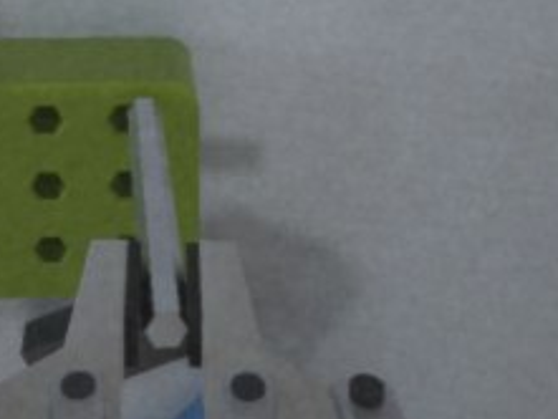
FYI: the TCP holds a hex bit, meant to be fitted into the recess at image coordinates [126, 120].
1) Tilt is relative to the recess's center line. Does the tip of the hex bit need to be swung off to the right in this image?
Yes.
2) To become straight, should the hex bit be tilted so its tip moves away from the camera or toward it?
It should be tilted so its tip moves toward the camera.
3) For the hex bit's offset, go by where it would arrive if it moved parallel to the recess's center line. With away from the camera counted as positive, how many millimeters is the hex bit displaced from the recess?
-6.1 mm
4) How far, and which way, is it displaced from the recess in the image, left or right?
4.1 mm right
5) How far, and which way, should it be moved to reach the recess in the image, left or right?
4.1 mm left
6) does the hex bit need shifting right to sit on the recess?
no
